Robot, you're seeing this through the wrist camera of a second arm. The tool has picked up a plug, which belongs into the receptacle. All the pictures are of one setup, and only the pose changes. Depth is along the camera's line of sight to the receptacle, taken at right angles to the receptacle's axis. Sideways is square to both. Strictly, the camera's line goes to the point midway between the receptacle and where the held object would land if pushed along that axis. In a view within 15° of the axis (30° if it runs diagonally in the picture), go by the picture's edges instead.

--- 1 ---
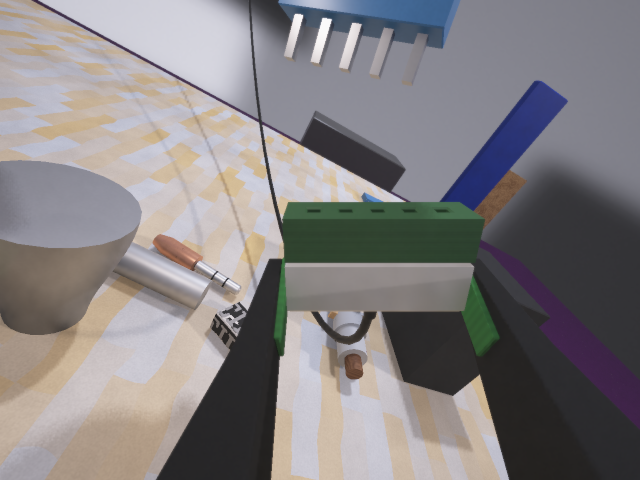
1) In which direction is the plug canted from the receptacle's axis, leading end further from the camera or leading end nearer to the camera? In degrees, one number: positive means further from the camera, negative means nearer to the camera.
-13
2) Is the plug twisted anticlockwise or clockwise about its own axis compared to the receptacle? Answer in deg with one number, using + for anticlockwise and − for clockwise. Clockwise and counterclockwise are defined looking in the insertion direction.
-23
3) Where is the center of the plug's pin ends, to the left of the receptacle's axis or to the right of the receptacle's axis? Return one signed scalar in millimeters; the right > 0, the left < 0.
-10.1
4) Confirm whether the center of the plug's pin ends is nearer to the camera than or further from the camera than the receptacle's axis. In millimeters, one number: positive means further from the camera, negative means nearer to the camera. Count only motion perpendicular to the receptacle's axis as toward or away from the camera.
13.0
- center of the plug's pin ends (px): (344, 70)
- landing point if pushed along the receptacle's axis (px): (341, 194)
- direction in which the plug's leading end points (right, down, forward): [-0.30, 0.93, 0.21]

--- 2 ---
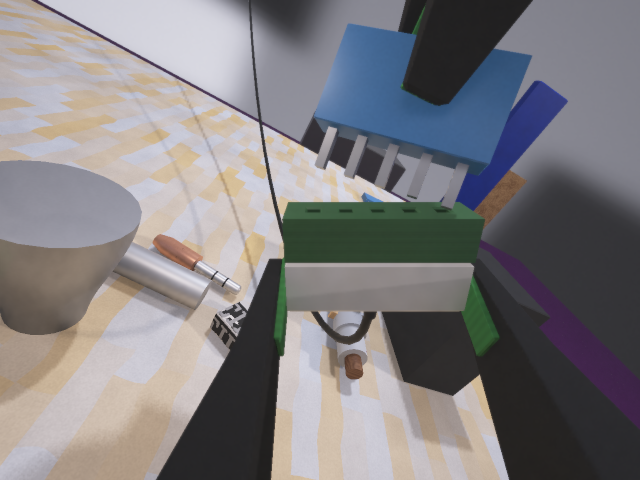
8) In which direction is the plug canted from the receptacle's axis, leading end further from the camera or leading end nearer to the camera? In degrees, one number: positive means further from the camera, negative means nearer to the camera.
-24
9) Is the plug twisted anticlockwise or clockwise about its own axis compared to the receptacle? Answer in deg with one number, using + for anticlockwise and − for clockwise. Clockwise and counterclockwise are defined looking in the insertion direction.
-20
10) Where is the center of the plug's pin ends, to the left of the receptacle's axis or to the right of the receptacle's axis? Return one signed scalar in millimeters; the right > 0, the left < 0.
-0.2
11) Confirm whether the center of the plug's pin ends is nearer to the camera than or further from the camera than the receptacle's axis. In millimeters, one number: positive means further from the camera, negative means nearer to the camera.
0.2
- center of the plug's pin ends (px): (379, 186)
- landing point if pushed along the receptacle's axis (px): (377, 209)
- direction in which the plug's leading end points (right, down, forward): [-0.35, 0.94, 0.04]

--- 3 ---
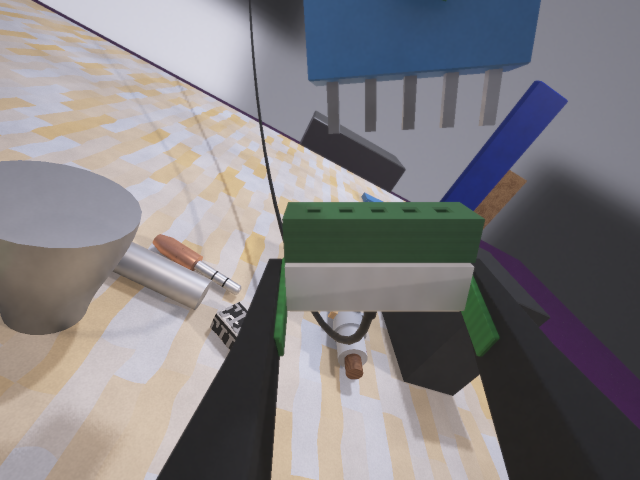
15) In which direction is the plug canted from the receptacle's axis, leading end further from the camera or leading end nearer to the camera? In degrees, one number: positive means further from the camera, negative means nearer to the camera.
-2
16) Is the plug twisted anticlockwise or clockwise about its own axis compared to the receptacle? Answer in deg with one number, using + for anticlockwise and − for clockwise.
-8
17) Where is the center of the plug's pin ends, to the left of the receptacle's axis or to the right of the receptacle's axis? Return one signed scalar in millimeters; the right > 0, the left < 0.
5.0
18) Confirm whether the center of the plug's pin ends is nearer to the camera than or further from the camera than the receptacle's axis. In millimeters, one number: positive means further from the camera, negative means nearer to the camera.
-1.0
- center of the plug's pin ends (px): (407, 129)
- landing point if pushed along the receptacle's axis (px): (398, 212)
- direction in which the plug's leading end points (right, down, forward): [0.05, 0.93, 0.35]

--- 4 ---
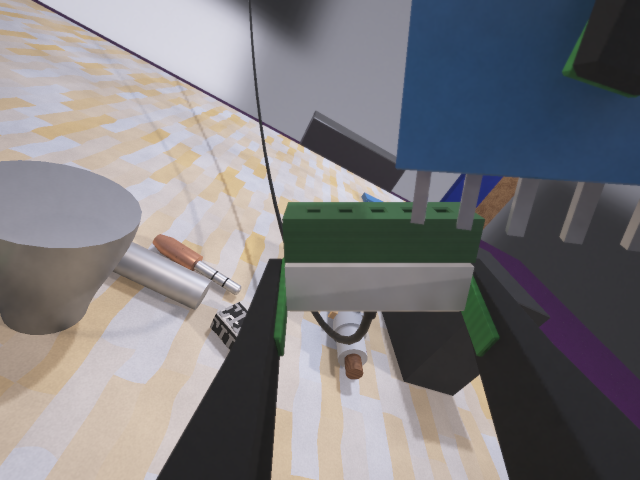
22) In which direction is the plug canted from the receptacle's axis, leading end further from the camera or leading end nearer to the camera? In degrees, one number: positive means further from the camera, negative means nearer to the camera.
0
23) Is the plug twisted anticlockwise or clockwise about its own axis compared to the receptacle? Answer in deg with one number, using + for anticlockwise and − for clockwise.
-22
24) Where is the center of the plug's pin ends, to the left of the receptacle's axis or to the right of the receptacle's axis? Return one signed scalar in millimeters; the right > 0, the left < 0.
26.4
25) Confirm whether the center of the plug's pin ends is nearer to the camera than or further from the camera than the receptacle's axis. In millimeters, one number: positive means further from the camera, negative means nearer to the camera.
-14.9
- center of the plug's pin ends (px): (514, 233)
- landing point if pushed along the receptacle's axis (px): (509, 250)
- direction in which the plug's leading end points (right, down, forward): [0.00, 0.92, 0.40]

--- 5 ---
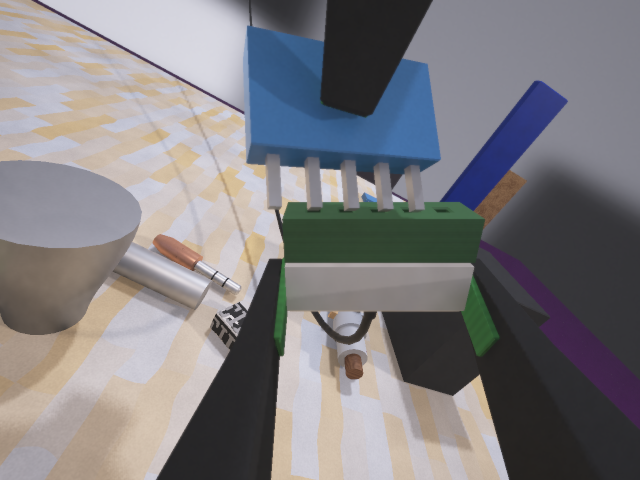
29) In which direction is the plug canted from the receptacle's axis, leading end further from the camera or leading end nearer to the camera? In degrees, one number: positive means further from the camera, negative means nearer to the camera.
-32
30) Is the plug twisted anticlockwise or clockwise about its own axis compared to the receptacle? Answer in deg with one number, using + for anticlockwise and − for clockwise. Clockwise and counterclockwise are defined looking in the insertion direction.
20
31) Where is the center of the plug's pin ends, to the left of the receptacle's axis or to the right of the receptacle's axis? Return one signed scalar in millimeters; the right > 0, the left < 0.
-5.9
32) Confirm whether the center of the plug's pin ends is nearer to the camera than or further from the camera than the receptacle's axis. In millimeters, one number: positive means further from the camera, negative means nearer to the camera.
-13.4
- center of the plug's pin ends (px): (351, 209)
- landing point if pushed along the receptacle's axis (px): (351, 227)
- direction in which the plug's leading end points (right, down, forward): [0.07, 0.99, -0.16]

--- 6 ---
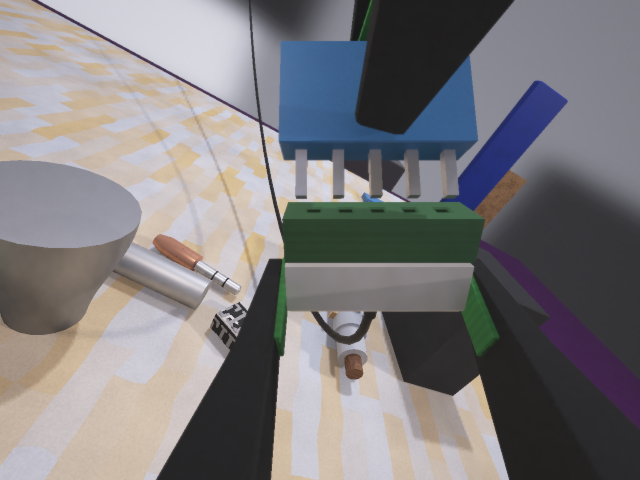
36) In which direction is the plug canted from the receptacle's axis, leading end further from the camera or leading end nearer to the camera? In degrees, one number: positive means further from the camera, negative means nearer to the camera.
-33
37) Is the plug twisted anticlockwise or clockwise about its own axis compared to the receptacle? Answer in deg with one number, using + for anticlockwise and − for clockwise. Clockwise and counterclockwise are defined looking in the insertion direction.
0
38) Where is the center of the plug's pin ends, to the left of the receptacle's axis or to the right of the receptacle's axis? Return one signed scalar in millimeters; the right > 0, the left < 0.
-0.7
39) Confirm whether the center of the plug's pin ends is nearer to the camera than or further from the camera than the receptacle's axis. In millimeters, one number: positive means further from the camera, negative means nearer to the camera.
-9.3
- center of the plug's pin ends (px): (376, 196)
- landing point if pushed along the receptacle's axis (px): (374, 222)
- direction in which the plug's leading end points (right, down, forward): [0.00, 0.98, -0.18]

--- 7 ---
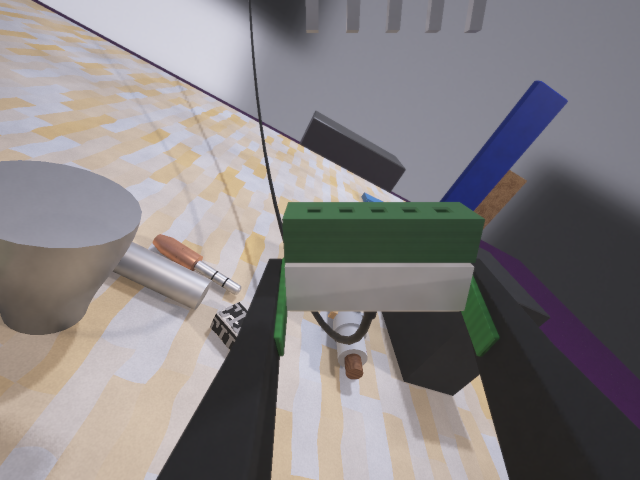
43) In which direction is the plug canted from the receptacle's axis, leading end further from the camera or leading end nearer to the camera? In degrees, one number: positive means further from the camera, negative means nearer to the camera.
0
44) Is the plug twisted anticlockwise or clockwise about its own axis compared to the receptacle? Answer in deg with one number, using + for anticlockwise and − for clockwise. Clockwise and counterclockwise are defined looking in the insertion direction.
0
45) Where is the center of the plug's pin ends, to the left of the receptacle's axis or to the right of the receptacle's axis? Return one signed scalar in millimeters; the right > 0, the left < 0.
0.0
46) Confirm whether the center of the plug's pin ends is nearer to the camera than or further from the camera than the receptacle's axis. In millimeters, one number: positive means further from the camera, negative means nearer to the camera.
0.0
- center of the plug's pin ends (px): (392, 31)
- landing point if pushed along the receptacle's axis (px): (378, 209)
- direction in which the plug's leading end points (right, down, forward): [0.00, 0.92, 0.40]

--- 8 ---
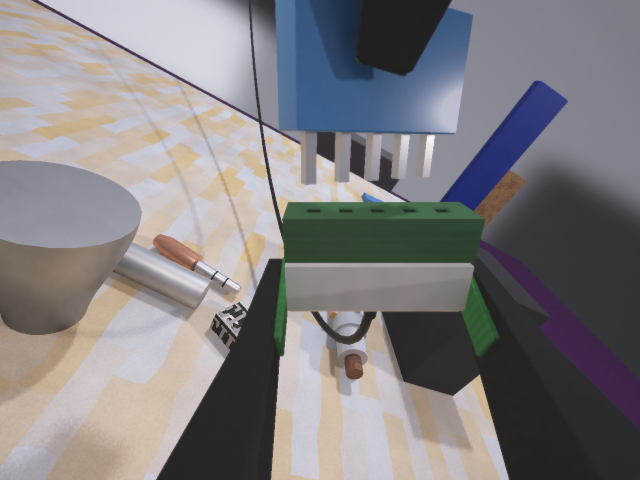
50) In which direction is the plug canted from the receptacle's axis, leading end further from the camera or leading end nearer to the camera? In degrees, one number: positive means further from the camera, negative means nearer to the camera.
-5
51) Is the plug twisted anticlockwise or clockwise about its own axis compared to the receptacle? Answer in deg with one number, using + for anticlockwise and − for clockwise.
28
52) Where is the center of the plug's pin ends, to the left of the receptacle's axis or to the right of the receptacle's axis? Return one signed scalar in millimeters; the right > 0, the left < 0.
-2.2
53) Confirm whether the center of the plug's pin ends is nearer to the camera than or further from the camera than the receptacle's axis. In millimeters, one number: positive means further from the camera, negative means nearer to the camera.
-2.8
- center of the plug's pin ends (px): (371, 179)
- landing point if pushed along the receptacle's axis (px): (369, 212)
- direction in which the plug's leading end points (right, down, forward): [-0.01, 0.95, 0.32]
